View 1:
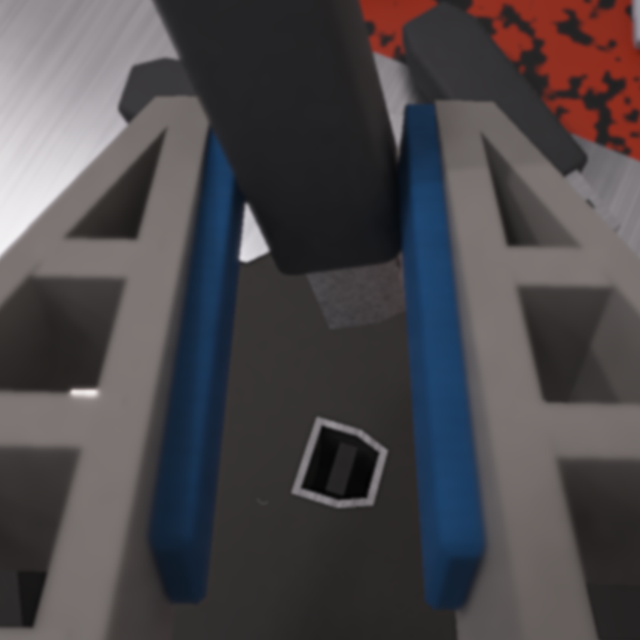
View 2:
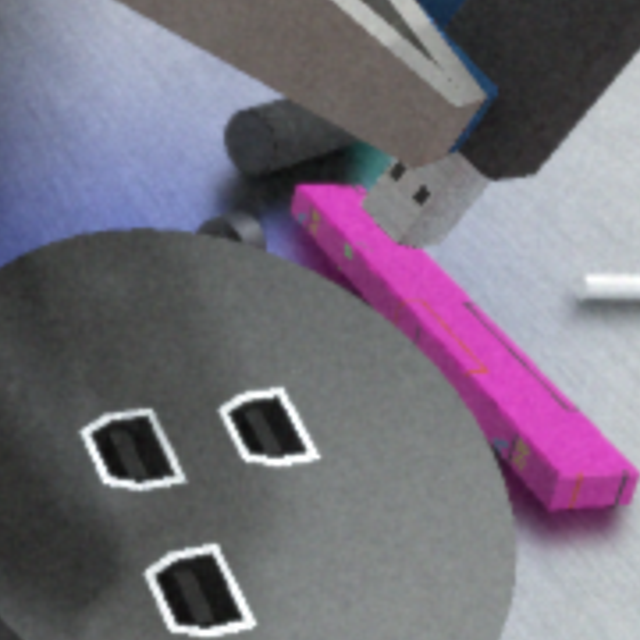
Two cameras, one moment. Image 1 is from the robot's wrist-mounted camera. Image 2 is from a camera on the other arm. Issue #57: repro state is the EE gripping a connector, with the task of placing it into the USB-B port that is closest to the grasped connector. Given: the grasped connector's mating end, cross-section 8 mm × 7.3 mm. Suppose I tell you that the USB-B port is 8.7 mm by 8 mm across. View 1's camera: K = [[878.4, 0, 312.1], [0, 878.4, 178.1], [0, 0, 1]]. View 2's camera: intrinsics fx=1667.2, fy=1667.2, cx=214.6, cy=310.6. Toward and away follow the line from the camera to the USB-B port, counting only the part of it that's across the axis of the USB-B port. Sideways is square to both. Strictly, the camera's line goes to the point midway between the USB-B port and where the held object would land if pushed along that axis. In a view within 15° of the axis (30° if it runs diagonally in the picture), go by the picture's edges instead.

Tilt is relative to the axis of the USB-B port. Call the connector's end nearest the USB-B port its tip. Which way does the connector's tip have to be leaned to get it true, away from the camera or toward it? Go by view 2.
Away

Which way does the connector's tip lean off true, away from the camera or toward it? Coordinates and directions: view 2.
Toward

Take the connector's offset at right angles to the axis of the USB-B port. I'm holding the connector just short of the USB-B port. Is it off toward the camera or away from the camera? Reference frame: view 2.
It's off toward the camera.

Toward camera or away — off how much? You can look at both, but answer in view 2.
0.9 mm toward the camera.

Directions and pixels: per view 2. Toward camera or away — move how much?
0.9 mm away from the camera.

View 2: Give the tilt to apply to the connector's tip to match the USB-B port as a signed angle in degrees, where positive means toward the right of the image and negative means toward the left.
+7°

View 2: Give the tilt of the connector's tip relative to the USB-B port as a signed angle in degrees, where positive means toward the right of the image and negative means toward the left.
-7°

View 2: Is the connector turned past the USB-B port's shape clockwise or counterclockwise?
counterclockwise

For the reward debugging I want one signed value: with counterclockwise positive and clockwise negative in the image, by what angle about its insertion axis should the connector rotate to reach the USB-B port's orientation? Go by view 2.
-16°
